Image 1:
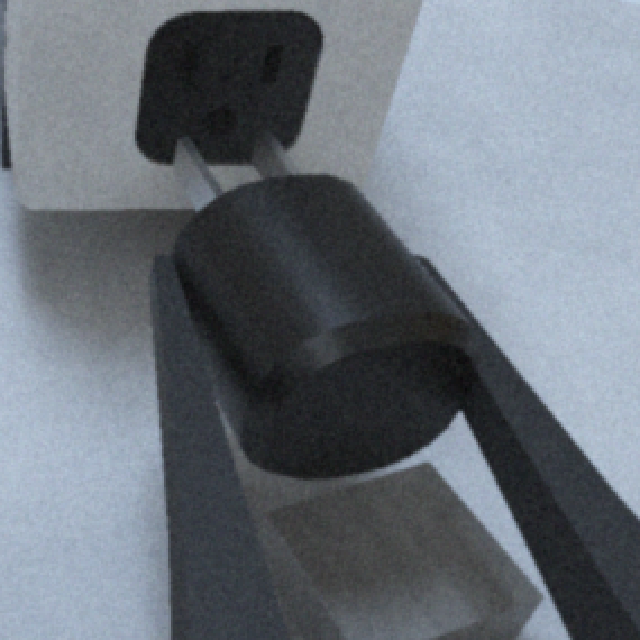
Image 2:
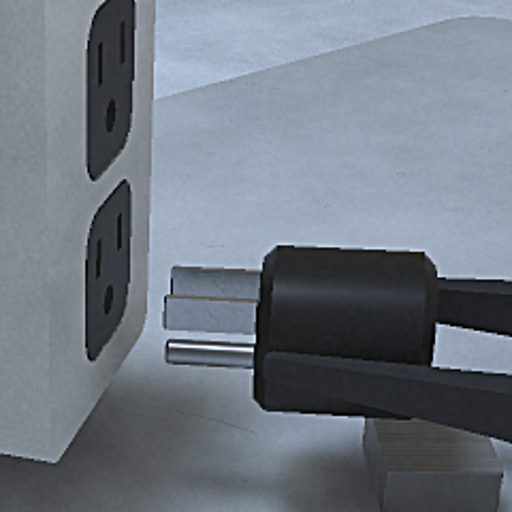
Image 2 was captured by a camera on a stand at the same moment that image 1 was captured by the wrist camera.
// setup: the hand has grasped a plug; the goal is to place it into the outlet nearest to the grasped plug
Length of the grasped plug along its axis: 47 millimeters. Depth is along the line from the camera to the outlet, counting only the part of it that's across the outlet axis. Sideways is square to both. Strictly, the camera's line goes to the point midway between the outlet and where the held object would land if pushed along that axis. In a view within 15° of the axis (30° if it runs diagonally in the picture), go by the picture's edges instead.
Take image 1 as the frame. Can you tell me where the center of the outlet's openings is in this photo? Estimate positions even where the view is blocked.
(225, 92)

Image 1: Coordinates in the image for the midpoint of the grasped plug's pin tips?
(213, 174)

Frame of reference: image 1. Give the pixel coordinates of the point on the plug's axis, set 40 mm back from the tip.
(339, 369)

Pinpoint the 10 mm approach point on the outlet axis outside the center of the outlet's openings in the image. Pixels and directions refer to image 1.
(241, 128)

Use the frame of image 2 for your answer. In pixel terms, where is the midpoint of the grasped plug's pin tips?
(166, 322)

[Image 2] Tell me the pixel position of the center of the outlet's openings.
(108, 270)

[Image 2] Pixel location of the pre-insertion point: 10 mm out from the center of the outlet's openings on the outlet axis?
(160, 277)

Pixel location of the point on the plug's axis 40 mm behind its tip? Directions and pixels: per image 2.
(388, 335)

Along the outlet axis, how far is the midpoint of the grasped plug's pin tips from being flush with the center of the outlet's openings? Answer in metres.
0.012 m

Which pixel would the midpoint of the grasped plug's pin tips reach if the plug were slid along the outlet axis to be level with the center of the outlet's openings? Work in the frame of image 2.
(102, 313)

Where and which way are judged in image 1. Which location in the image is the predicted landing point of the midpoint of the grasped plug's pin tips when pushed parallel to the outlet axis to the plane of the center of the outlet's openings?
(196, 128)

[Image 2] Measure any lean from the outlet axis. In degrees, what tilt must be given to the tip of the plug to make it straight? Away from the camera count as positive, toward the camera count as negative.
+9°

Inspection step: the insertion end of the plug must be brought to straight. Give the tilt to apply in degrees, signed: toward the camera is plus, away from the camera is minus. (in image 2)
-9°

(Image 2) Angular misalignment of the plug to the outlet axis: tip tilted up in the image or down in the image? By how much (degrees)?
down, 5°

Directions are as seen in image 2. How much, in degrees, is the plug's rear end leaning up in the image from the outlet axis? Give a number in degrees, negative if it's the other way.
5

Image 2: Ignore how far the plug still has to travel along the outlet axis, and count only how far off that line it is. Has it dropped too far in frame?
Yes
